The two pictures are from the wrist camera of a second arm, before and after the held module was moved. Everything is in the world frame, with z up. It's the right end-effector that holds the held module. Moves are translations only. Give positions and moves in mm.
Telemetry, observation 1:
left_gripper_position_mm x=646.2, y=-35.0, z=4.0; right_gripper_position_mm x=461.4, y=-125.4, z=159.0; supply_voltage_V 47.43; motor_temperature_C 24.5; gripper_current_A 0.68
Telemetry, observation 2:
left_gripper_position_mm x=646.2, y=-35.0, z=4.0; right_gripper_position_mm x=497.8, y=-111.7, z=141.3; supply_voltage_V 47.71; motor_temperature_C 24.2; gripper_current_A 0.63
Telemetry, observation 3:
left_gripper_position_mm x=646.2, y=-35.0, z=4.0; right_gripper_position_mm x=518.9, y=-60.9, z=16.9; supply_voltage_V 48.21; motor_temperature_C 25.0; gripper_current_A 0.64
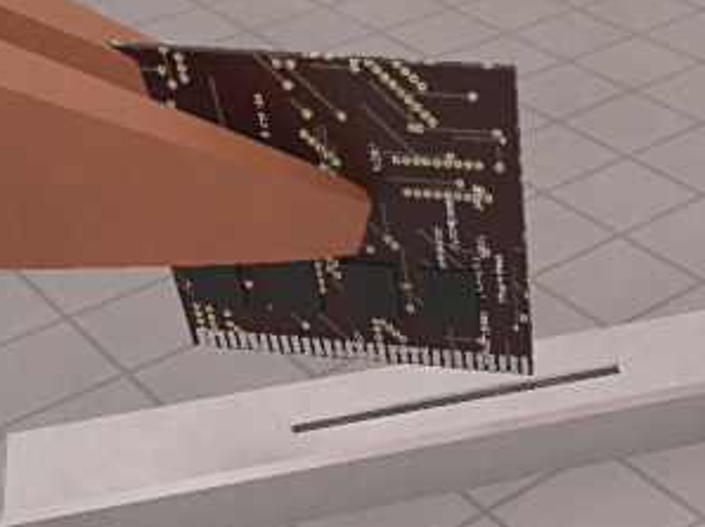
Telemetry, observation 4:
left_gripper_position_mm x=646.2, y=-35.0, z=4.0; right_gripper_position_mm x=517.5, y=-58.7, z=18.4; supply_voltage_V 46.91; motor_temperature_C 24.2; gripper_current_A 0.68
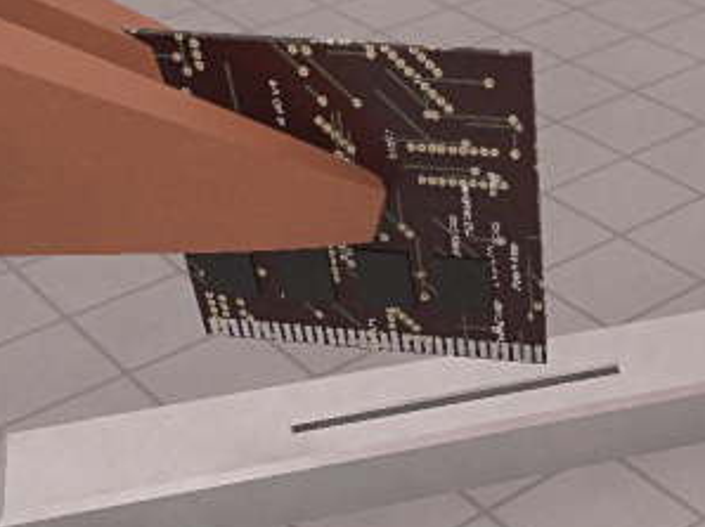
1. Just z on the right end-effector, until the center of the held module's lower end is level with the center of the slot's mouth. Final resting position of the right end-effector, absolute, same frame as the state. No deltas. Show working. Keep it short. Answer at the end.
Now at x=517.5, y=-58.7, z=18.4
Move by x=0.0, y=0.0, z=-16.8
x: 517.5 + 0.0 = 517.5
y: -58.7 + 0.0 = -58.7
z: 18.4 - 16.8 = 1.6
=> x=517.5, y=-58.7, z=1.6

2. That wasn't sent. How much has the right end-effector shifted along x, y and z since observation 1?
x=56.1, y=66.7, z=-140.6
